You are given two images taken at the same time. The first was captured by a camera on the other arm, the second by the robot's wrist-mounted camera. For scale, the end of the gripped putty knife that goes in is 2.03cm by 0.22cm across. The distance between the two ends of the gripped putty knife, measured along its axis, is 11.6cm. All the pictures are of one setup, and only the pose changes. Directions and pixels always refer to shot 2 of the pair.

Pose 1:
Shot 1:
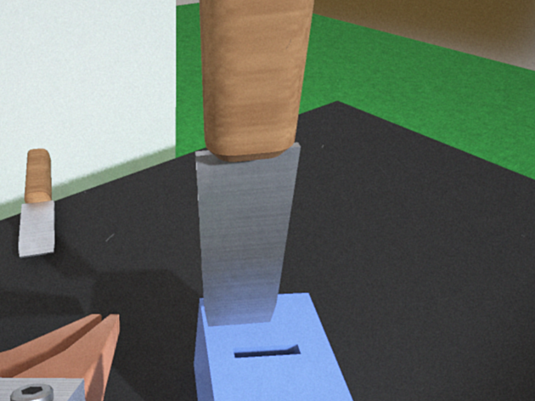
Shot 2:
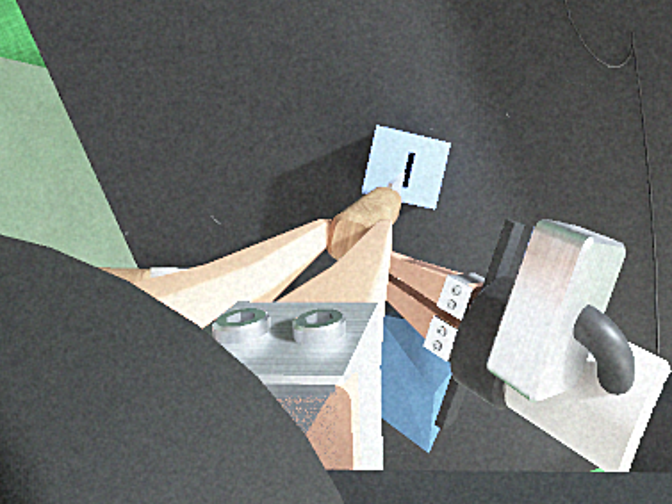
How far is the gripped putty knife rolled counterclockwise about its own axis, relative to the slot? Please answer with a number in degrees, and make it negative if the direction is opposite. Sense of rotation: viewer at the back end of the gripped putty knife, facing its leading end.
-3
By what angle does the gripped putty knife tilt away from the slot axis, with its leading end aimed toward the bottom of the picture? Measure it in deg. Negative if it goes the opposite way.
-4
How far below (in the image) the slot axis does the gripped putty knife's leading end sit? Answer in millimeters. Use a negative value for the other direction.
10.0
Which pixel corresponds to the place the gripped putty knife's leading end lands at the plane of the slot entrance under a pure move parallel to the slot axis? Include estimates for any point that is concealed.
[400, 186]

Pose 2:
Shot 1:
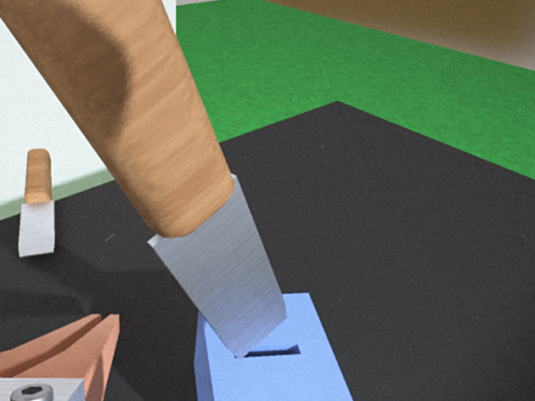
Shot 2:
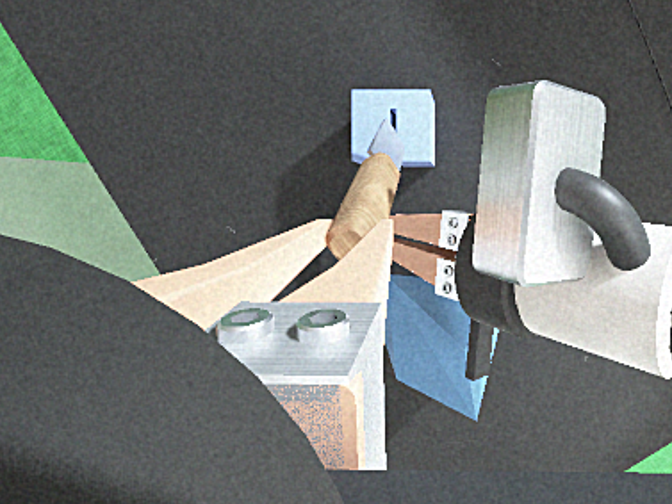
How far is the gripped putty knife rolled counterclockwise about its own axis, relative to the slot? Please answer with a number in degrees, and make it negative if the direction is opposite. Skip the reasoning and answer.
29
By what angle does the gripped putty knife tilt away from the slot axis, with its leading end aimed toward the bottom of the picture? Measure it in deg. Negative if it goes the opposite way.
-26
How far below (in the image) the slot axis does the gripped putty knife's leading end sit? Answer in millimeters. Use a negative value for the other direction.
4.7
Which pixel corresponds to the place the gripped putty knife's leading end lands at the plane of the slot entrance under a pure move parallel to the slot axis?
[398, 135]

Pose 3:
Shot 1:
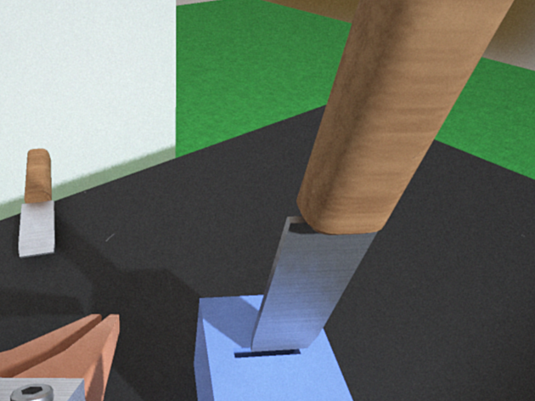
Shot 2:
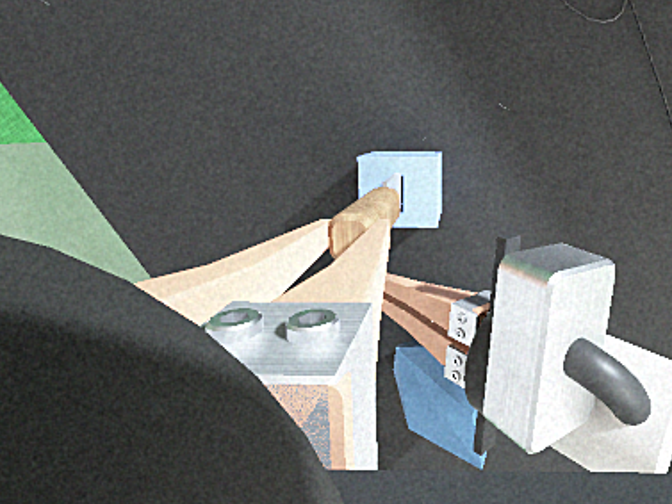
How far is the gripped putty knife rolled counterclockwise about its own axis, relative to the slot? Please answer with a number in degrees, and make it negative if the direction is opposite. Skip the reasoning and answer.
0
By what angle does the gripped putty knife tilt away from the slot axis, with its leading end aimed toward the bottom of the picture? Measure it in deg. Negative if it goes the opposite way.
0
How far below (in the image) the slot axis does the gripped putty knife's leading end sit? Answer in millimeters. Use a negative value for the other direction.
-3.6
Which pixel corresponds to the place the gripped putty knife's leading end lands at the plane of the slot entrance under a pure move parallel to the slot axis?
[400, 188]

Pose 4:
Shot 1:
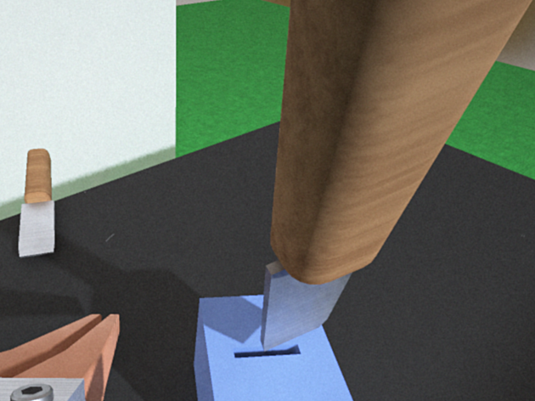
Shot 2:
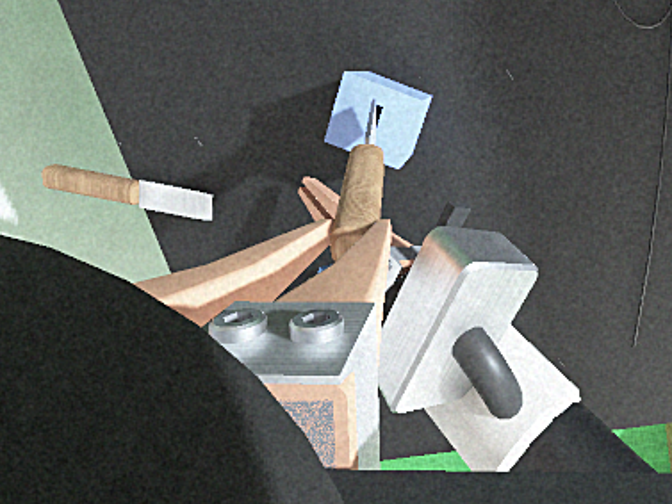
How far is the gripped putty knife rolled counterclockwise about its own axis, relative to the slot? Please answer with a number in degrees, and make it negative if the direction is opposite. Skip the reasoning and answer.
16
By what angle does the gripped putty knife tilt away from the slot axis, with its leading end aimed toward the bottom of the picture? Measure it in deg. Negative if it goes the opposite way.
-16
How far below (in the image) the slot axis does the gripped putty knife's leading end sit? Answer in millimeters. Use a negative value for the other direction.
-5.7
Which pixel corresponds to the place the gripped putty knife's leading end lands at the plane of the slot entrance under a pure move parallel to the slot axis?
[377, 113]

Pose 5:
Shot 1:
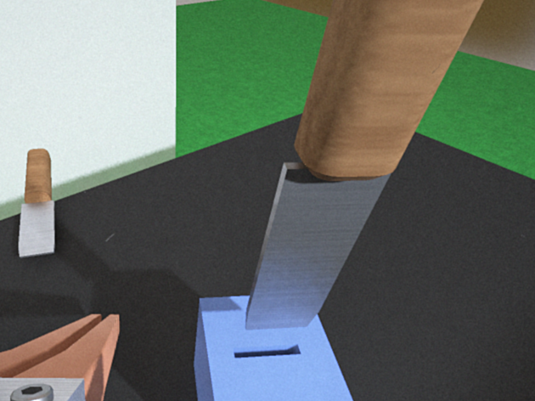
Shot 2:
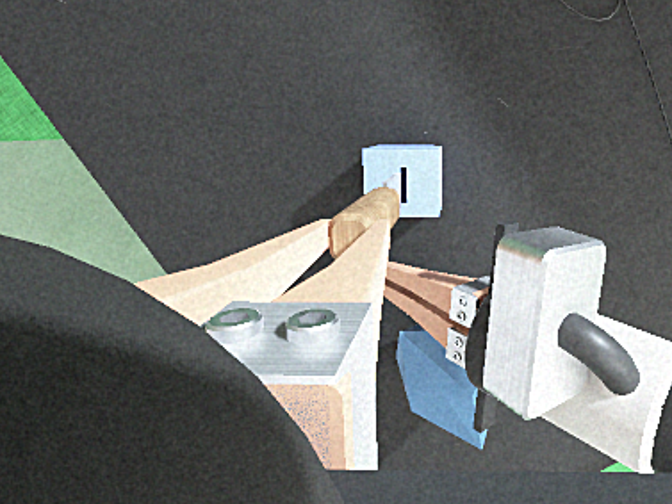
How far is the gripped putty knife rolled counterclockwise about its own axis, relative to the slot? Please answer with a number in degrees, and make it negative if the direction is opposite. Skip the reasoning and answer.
0
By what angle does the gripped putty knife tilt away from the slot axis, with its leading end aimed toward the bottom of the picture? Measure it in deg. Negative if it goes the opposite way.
0
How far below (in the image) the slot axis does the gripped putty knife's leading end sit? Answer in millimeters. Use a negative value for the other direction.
0.0
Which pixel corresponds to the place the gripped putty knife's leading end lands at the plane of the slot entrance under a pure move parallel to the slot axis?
[403, 185]
